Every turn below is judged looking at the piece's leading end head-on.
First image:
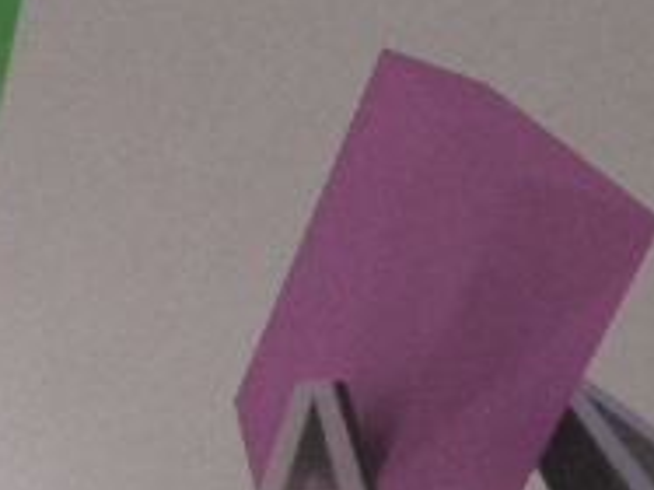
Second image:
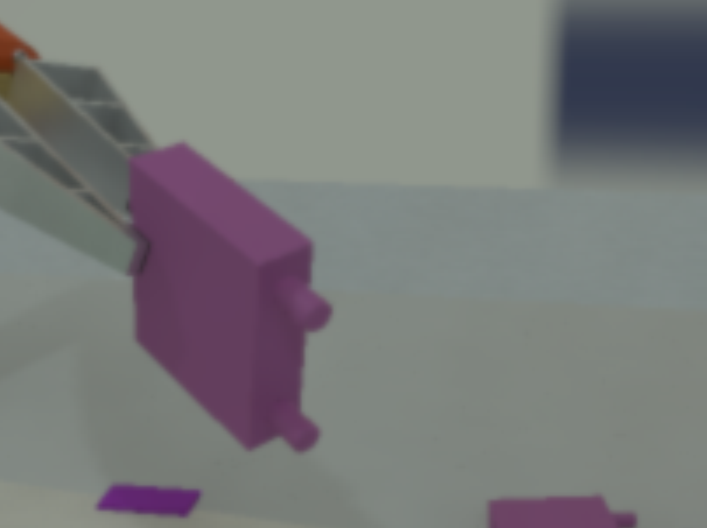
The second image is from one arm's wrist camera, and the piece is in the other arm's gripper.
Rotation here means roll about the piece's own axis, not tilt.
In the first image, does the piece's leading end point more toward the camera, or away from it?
Away
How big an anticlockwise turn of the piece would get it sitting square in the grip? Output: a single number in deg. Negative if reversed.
-21
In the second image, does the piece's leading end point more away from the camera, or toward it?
Toward
